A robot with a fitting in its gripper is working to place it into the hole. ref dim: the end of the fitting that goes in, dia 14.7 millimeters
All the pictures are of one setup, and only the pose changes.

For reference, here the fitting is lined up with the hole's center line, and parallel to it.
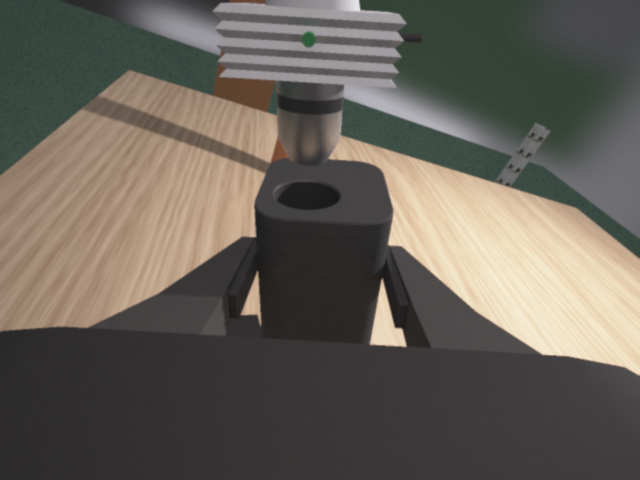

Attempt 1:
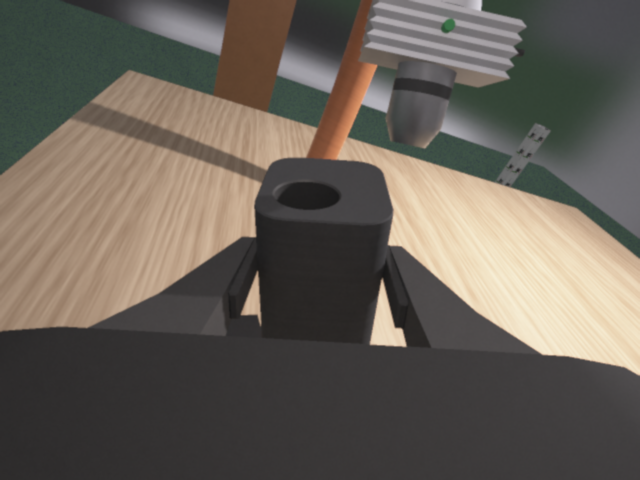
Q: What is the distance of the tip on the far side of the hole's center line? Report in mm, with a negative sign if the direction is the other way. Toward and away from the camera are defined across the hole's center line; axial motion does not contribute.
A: 14
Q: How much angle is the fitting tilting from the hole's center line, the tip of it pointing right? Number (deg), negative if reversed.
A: -6.4
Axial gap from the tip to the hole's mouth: 11 mm

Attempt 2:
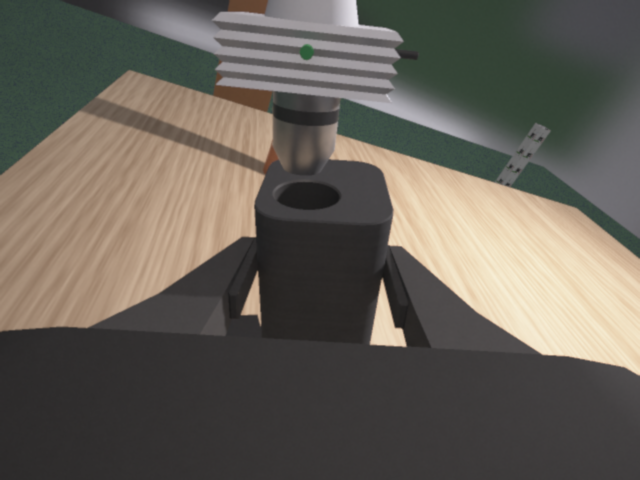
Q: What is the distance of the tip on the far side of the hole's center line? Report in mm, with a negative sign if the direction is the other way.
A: -1
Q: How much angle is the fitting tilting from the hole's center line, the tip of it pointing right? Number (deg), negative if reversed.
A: -2.4
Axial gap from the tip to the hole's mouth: 7 mm

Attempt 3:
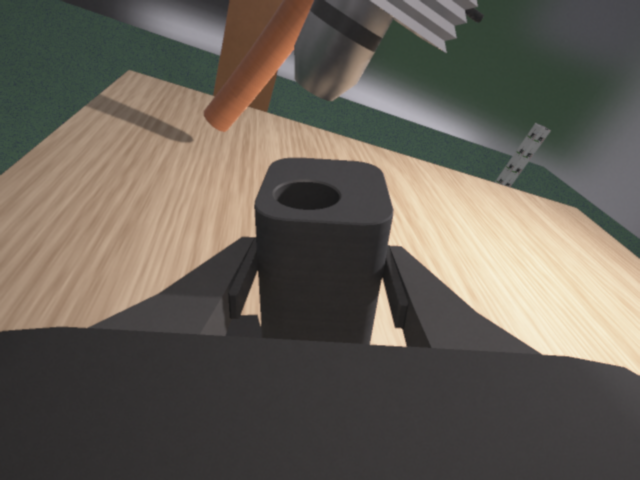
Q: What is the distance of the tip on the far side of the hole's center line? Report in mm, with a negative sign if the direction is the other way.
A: -2
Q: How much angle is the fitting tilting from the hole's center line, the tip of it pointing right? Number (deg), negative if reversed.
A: -25.7
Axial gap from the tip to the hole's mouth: 26 mm

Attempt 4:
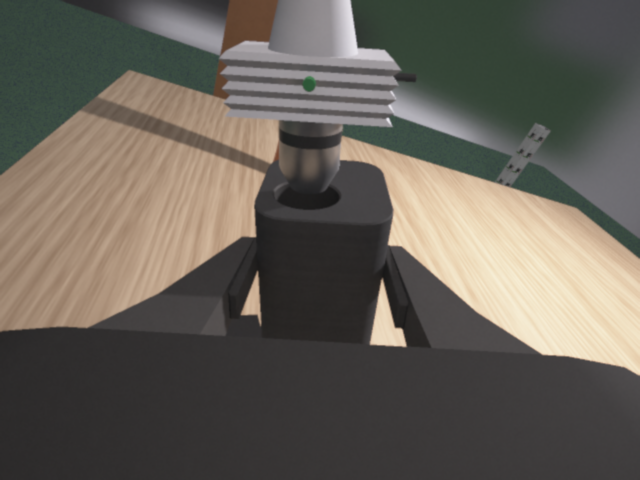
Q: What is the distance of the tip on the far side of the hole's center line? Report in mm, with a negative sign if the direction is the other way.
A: 0
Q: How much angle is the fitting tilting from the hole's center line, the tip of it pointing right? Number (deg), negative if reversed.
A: 0.0
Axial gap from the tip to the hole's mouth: 2 mm

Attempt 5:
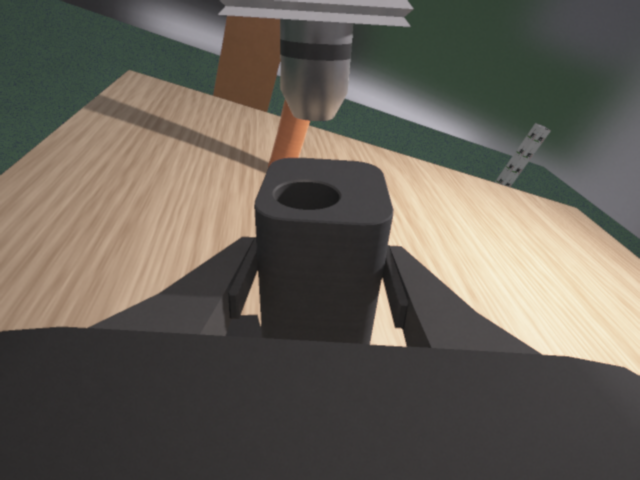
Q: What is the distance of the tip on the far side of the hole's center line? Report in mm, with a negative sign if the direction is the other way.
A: 0
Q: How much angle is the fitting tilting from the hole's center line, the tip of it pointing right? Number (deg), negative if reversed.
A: 0.1
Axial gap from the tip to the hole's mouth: 20 mm

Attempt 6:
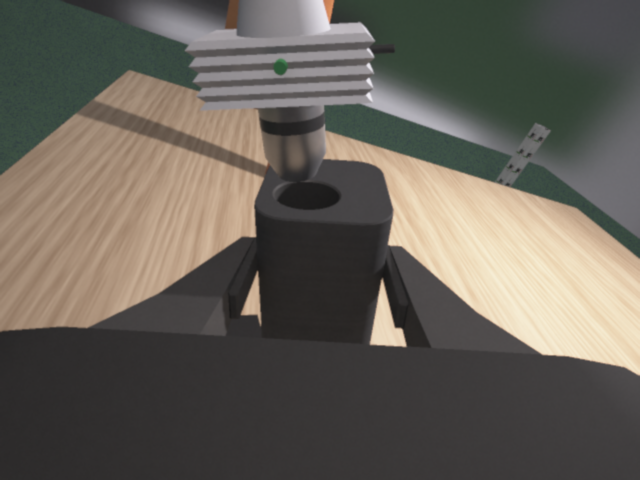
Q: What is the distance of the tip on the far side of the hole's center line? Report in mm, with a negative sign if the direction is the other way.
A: 0
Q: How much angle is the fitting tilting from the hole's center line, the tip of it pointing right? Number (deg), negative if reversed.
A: 5.9
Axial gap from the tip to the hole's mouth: 5 mm

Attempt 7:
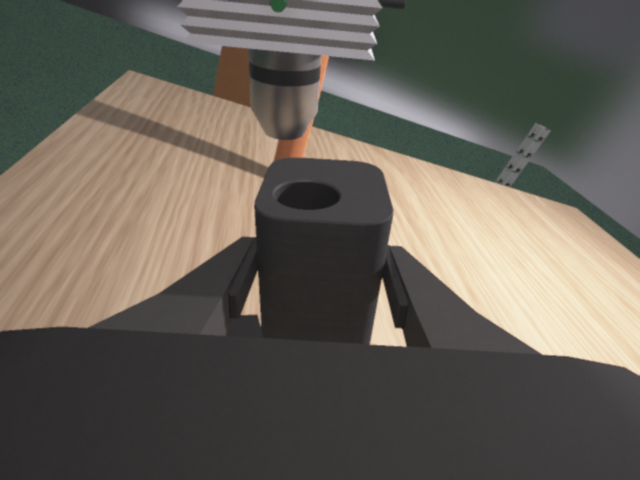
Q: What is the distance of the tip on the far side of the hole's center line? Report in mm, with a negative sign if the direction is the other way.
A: 0
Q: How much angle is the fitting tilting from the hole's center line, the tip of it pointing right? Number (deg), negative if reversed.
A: -1.1
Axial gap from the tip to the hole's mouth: 16 mm
